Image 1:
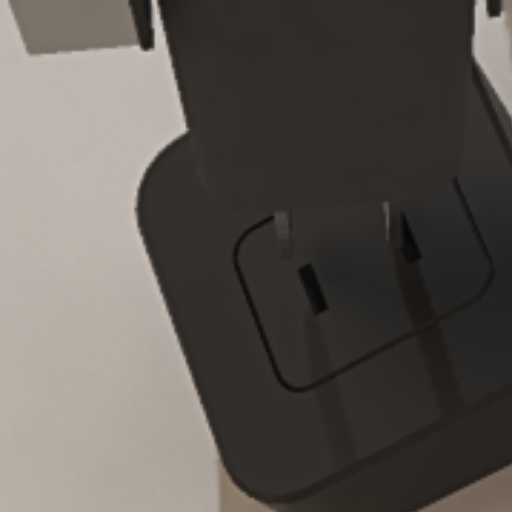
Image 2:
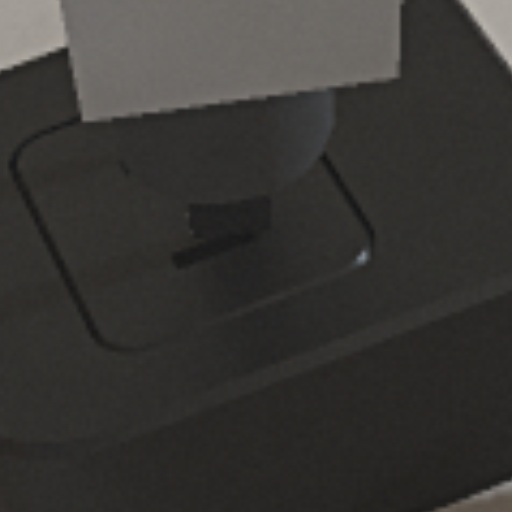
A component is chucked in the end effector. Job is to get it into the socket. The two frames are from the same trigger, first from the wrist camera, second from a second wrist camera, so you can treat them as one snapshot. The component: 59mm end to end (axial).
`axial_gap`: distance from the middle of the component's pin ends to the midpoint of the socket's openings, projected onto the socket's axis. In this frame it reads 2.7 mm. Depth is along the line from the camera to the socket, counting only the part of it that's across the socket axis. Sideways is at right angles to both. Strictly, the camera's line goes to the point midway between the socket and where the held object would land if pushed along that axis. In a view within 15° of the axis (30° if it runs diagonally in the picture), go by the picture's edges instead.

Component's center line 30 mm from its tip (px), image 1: (324, 69)
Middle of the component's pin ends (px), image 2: (219, 156)
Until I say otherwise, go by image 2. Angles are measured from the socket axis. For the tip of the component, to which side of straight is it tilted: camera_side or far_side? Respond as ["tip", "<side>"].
["tip", "far_side"]
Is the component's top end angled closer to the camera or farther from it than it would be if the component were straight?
It's angled closer to the camera.
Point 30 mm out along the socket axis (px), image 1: (247, 150)
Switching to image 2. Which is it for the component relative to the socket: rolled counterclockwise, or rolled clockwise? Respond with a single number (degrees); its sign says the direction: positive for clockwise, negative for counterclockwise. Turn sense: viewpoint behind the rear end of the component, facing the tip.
14.7
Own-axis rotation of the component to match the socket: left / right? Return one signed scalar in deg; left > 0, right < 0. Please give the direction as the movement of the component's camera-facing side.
-14.7
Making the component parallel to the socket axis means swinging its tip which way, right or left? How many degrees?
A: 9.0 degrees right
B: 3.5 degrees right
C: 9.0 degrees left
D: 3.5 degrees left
B
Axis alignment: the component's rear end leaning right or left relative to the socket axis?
Right
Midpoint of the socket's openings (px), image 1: (358, 263)
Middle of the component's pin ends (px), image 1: (339, 231)
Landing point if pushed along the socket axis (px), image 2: (225, 183)
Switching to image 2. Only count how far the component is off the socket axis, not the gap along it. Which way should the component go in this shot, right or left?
It should go left.
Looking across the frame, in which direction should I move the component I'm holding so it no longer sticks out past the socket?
To the left.
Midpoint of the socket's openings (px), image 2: (186, 199)
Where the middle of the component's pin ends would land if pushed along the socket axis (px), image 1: (348, 240)
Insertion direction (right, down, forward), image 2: [0.16, 0.57, 0.81]
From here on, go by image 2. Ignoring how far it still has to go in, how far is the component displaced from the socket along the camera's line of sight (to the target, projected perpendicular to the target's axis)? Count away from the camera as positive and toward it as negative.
+1 mm
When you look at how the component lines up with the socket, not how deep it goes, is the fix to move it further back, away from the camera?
No
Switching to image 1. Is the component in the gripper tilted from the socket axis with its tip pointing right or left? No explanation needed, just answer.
Left
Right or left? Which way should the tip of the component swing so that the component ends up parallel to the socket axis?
Right
